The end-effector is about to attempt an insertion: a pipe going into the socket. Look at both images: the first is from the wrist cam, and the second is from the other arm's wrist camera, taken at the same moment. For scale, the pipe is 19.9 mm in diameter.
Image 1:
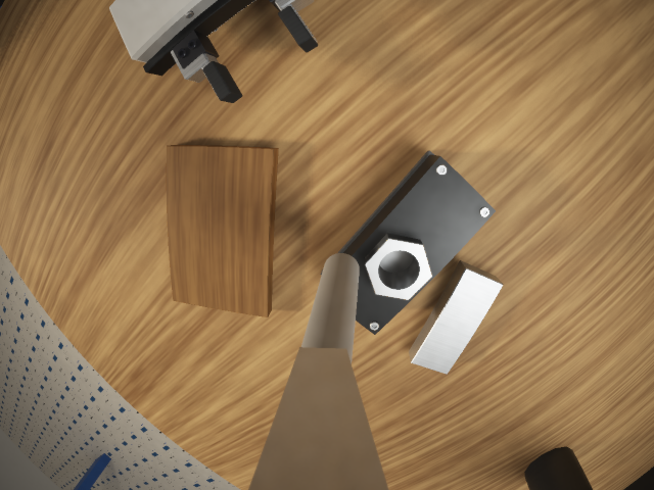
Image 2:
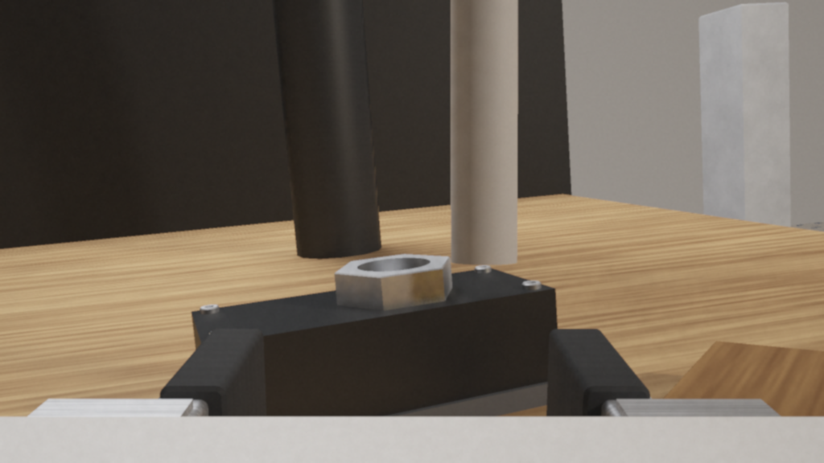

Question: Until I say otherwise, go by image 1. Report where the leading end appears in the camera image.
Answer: [341, 269]
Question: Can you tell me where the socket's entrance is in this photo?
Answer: [399, 270]
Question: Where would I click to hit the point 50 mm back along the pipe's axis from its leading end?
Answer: [332, 322]
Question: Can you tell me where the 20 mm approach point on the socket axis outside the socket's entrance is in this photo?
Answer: [402, 284]
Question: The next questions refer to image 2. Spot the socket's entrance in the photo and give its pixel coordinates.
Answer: [393, 264]
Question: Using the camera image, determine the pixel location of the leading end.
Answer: [483, 262]
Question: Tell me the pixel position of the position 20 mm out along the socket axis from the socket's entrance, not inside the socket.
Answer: [388, 203]
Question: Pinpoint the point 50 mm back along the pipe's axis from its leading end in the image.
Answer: [484, 95]
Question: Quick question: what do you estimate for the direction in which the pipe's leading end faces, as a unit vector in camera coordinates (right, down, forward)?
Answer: [0.00, 1.00, 0.04]
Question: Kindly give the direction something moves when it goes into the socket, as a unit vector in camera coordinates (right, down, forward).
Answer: [0.08, 0.99, 0.13]
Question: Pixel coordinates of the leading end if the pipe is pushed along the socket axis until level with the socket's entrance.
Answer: [484, 266]
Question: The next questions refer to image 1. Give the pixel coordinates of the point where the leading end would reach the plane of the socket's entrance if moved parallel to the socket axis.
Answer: [341, 268]
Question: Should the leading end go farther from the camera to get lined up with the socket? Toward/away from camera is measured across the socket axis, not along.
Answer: yes
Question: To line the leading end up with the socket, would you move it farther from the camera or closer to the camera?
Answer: farther
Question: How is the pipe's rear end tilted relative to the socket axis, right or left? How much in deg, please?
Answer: left, 2°
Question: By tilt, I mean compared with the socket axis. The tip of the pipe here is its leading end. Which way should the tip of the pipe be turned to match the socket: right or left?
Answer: Left
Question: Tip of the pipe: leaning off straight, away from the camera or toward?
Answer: Toward
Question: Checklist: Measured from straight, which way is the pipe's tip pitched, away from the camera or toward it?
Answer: The tip is pitched 6° toward the camera.
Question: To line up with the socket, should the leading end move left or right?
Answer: right
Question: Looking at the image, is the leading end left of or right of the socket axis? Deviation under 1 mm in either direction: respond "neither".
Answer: left
